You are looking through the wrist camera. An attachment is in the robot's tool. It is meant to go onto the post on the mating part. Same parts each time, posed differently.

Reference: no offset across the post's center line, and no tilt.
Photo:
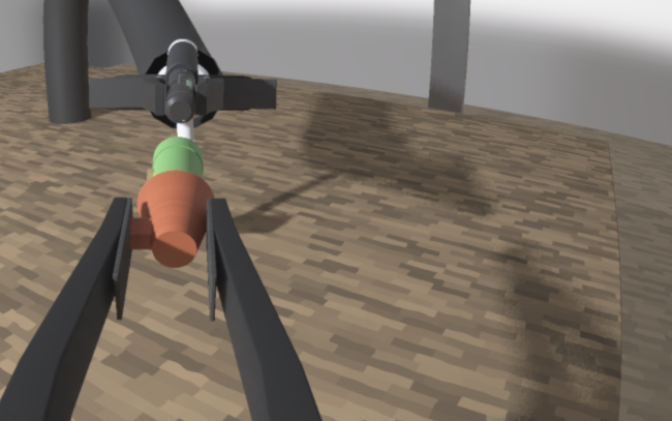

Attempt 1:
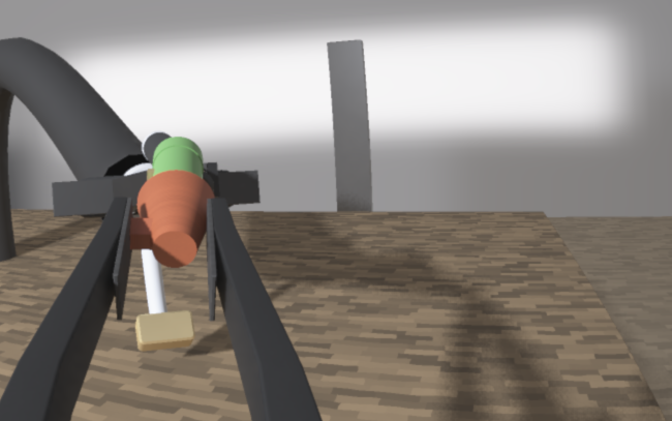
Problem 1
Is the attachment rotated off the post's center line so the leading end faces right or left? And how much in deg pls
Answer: Right, 10.9°

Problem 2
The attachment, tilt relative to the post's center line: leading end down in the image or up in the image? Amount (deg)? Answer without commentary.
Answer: Up, 14.8°

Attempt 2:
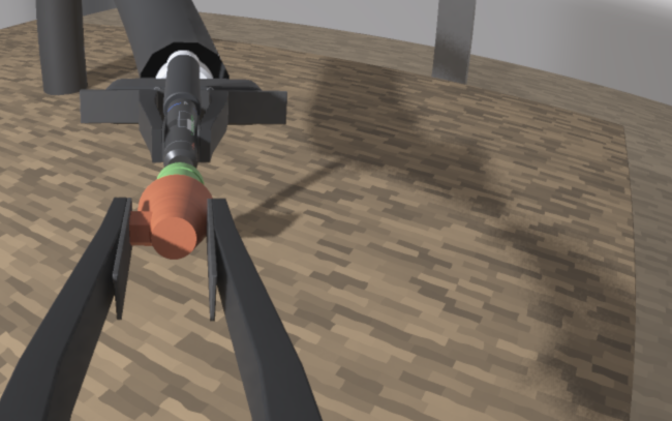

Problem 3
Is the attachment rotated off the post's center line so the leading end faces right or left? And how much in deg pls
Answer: Right, 1.3°

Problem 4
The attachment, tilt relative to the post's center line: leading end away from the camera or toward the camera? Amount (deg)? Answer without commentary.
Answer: Away, 19.9°

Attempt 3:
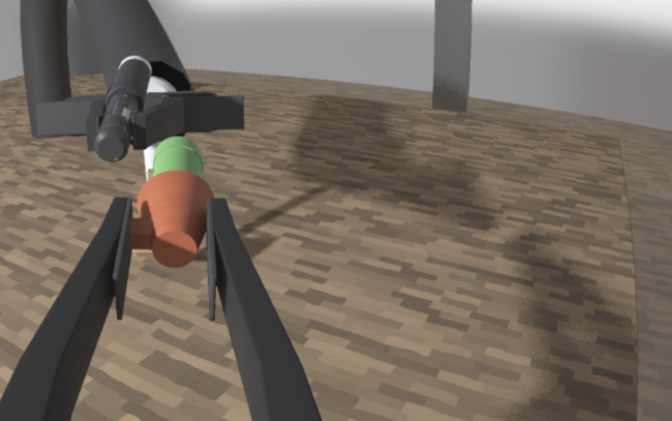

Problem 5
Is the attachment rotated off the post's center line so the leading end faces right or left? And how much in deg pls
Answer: 0.0°

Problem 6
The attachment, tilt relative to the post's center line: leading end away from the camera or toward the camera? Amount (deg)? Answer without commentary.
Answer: 0.0°

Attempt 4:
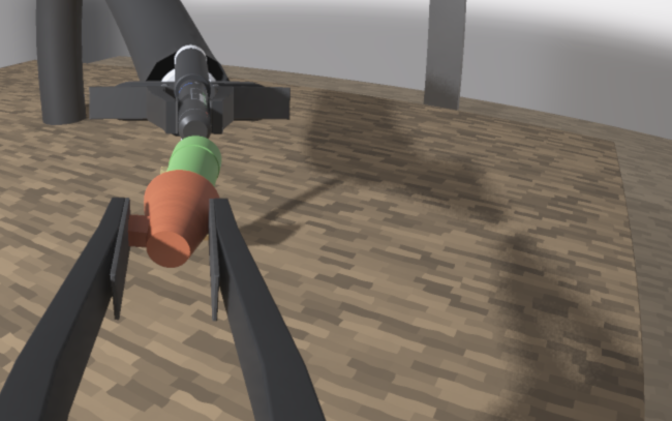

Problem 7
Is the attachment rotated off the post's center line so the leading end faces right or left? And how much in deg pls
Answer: Right, 9.4°

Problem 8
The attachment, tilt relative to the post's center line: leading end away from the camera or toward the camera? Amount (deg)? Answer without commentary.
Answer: Away, 0.8°

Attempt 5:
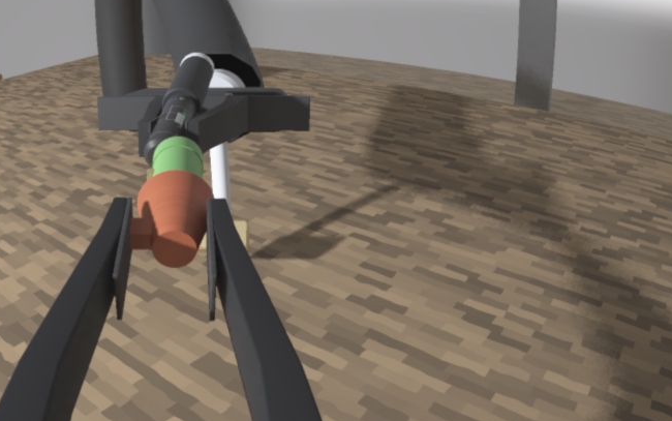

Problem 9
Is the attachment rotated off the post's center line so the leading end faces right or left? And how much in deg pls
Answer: Left, 6.9°

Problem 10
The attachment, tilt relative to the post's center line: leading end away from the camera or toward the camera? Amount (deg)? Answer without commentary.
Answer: Away, 5.0°

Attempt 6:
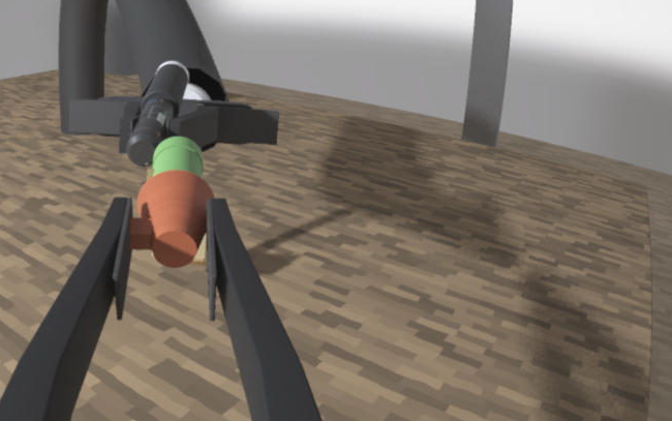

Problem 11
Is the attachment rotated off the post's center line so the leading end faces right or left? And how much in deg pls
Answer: Left, 4.6°

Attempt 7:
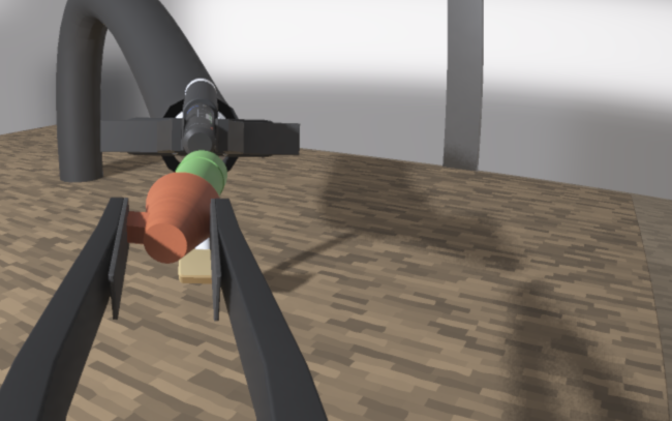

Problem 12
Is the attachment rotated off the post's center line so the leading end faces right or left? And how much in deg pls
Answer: Right, 10.1°

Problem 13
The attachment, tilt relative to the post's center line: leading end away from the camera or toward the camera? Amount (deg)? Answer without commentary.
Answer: Toward, 0.1°
